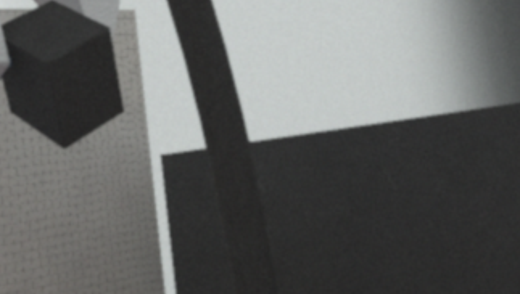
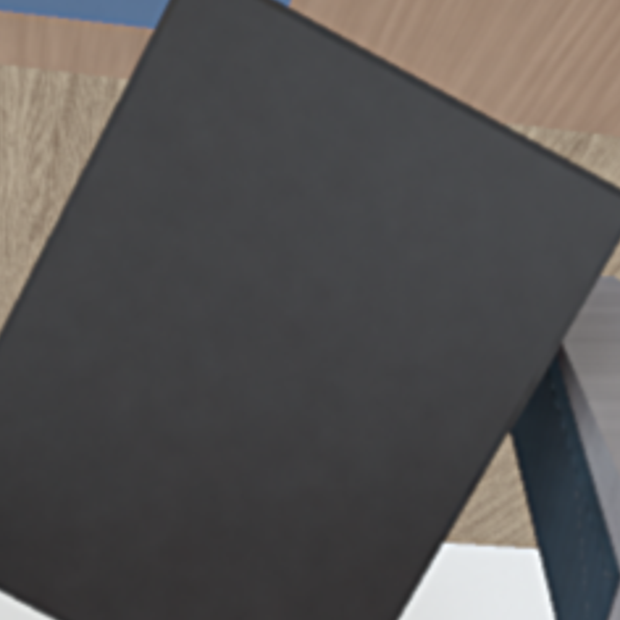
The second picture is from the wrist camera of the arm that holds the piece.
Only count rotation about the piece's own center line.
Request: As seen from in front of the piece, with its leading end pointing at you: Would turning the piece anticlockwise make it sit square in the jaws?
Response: No
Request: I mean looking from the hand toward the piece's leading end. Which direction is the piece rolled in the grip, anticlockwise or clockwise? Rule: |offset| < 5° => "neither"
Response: Clockwise
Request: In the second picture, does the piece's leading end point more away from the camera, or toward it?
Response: Away
